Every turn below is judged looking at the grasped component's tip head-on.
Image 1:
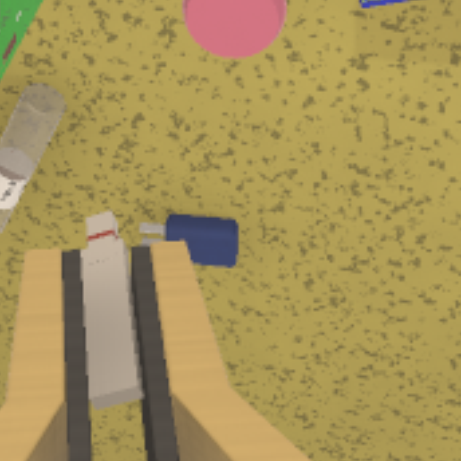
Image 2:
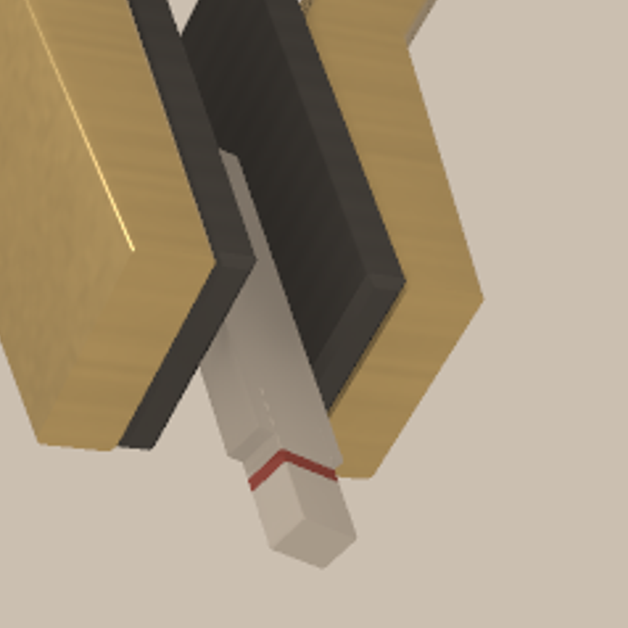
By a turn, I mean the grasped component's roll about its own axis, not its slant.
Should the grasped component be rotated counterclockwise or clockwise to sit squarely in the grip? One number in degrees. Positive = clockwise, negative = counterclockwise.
-17.6
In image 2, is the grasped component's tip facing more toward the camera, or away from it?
Toward
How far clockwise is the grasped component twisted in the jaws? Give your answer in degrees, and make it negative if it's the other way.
17.6
